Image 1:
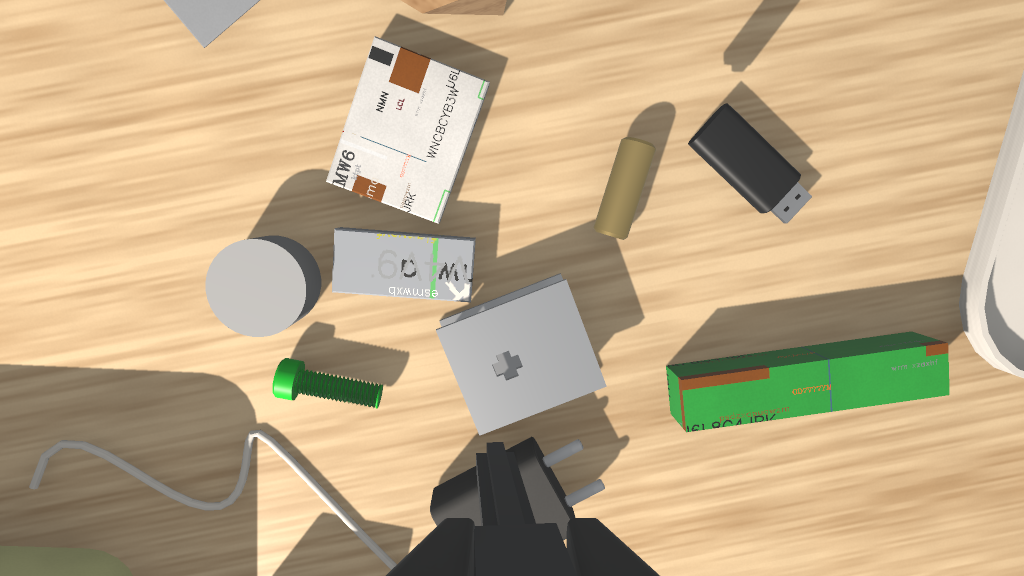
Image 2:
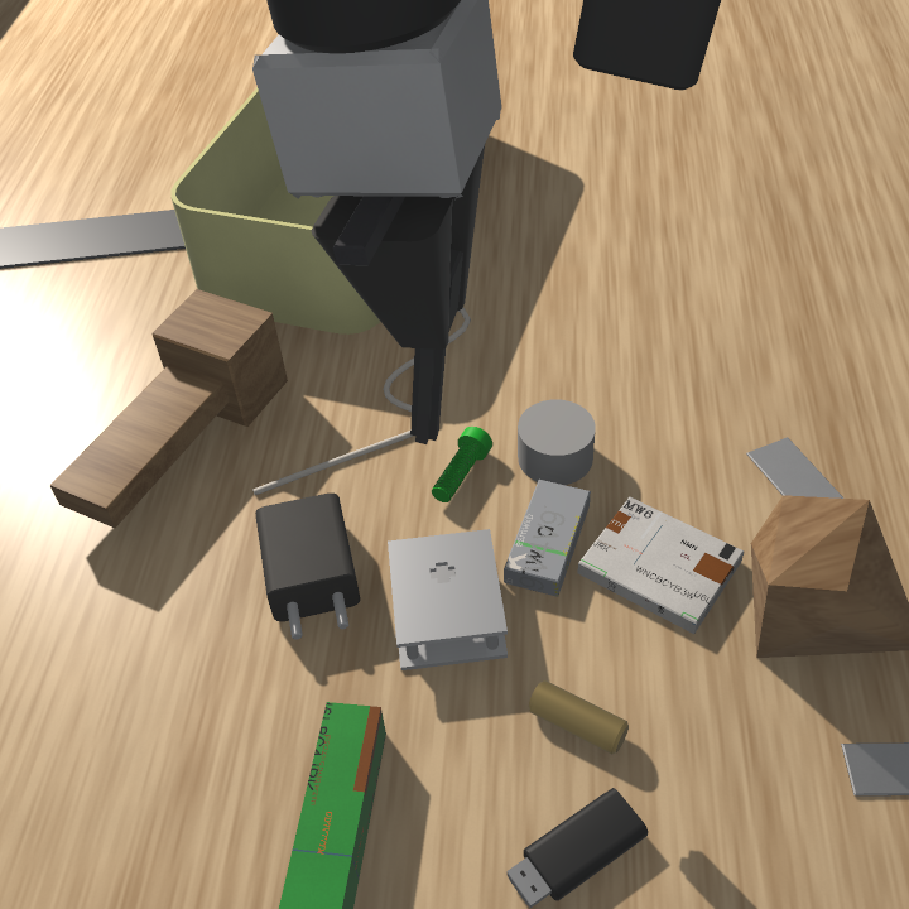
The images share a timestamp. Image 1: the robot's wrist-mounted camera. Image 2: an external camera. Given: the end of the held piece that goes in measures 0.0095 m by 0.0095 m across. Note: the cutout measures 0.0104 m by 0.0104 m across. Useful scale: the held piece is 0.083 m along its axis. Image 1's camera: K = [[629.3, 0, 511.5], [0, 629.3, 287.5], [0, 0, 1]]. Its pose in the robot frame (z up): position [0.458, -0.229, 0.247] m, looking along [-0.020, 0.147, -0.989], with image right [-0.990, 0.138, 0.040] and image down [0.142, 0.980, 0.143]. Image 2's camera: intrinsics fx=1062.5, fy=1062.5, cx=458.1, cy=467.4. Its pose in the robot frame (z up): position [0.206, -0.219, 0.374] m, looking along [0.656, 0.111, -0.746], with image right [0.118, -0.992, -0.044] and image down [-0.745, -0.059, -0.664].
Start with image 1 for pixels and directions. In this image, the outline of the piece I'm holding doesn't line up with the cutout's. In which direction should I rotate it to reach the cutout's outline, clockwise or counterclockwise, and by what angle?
Counterclockwise, 21°.
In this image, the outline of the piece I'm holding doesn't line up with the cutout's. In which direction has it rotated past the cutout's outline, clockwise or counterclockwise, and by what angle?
Clockwise, 21°.
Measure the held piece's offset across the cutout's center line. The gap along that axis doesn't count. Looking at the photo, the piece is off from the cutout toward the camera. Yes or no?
No
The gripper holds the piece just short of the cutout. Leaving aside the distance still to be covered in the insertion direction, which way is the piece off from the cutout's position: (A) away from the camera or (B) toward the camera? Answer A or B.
A
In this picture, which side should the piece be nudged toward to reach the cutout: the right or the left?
It should be nudged toward the right.
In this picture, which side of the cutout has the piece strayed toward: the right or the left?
It has strayed toward the left.
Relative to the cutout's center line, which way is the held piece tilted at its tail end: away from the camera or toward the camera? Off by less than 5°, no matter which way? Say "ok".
toward
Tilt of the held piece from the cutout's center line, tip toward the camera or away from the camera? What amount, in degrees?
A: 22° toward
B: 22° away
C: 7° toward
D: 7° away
D
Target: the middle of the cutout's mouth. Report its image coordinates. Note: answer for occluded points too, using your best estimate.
x=507, y=365
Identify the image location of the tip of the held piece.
x=494, y=460
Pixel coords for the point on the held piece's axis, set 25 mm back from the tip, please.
x=501, y=494
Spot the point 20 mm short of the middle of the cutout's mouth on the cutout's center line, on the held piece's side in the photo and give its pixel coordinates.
x=509, y=381
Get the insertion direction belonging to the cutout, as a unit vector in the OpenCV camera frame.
[-0.04, -0.14, 0.99]
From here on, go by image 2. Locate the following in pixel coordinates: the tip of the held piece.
x=424, y=434
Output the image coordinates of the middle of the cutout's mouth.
x=442, y=572
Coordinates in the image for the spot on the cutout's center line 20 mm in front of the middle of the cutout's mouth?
x=439, y=542
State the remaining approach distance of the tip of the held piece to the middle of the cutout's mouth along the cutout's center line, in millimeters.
75.6 mm
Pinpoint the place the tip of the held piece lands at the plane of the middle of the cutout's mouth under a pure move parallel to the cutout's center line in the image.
x=437, y=559
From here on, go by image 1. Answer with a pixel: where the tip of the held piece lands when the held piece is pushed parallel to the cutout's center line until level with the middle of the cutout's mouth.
x=492, y=376
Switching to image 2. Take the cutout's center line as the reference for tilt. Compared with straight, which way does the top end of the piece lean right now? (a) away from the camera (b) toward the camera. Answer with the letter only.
b
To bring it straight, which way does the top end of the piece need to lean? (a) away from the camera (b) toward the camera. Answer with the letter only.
a
